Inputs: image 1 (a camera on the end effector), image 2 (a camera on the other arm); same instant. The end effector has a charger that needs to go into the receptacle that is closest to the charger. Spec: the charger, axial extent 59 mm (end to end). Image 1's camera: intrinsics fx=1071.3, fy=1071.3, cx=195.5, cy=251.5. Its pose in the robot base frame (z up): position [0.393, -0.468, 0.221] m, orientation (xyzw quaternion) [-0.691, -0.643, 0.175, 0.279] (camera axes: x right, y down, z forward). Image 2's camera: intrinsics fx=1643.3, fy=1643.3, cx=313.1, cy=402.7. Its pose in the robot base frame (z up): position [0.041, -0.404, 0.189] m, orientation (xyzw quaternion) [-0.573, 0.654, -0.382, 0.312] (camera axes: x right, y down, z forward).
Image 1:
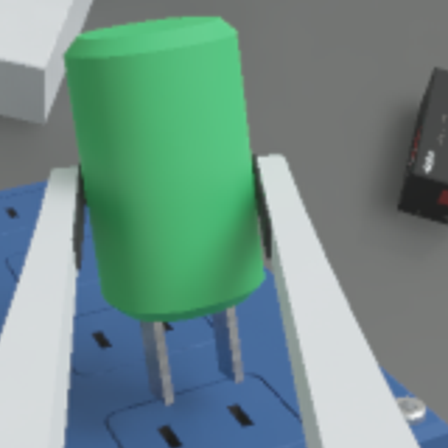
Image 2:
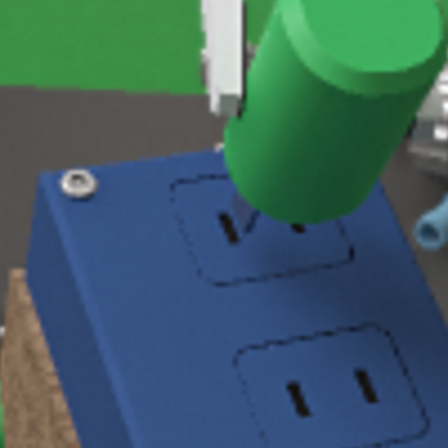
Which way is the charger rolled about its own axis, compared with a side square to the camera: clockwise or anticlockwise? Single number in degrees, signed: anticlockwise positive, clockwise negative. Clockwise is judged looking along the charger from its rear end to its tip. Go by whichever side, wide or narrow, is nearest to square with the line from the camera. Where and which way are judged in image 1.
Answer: 22
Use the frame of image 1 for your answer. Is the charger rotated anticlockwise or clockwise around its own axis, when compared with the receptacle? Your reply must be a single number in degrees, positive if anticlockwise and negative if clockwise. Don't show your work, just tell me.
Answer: 4
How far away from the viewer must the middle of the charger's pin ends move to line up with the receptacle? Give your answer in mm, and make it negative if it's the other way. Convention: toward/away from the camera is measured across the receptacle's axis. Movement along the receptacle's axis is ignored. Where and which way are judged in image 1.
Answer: -2.0
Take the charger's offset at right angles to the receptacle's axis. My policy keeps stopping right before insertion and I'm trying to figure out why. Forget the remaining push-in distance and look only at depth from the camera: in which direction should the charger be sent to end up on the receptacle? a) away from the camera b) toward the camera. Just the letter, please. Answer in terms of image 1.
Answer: b
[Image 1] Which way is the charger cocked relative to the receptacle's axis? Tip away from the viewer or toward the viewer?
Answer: toward
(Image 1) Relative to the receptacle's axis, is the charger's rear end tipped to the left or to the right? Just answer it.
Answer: left
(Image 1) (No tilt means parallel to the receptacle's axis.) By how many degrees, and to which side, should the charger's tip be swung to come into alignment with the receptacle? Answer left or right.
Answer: 2 degrees, left
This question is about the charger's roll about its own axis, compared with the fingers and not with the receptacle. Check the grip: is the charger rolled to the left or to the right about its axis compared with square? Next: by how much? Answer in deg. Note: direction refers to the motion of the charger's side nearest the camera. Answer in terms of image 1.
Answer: right, 23°
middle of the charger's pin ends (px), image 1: (197, 388)
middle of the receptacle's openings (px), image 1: (205, 426)
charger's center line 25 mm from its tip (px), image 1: (177, 244)
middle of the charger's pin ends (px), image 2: (272, 211)
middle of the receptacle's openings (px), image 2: (261, 222)
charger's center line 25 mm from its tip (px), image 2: (309, 136)
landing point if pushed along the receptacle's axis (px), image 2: (265, 232)
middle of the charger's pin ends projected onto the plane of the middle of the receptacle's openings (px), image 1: (200, 419)
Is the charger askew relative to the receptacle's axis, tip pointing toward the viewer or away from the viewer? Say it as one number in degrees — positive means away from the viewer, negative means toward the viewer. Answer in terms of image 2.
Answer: 7
